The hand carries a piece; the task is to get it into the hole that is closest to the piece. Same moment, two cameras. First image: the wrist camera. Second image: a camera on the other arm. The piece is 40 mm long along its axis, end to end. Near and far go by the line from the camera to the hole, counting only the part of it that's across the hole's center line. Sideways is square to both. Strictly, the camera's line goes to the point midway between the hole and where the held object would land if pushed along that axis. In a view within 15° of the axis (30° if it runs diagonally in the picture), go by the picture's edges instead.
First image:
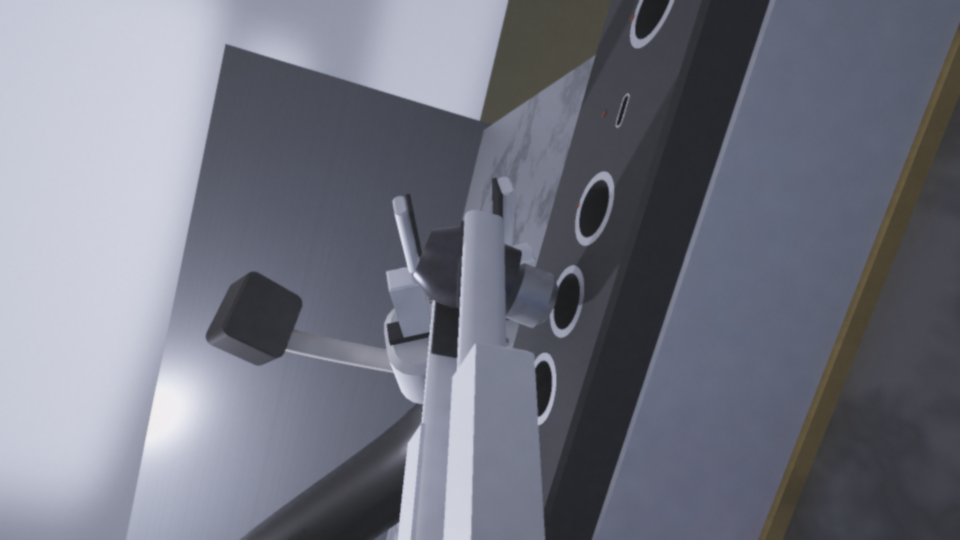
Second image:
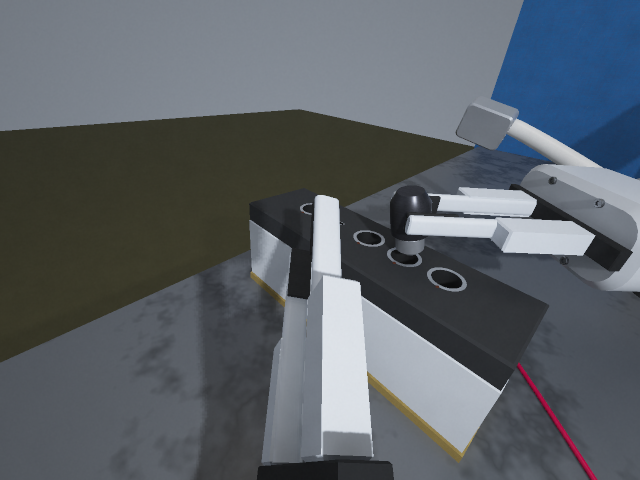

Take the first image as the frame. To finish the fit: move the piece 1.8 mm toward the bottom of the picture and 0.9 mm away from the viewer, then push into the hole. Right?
No. That move goes the wrong way. Swing the piece's back end 9.4 degrees toward the bottom of the picture and 8.3 degrees toward the viewer, pivoting on its tip. Shift the piece 1.8 mm toward the top of the picture and 0.9 mm away from the viewer. Then guide it straight in.
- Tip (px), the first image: [549, 303]
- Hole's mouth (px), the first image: [566, 301]
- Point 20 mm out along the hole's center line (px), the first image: [503, 287]
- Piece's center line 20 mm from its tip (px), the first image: [486, 279]
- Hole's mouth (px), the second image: [404, 256]
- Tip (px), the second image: [409, 249]
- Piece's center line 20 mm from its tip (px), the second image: [410, 222]
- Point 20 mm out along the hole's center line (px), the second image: [411, 229]
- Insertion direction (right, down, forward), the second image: [-0.07, 0.85, 0.51]
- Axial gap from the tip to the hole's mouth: 5.5 mm
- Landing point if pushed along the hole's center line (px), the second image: [407, 257]
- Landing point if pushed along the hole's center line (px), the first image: [566, 307]
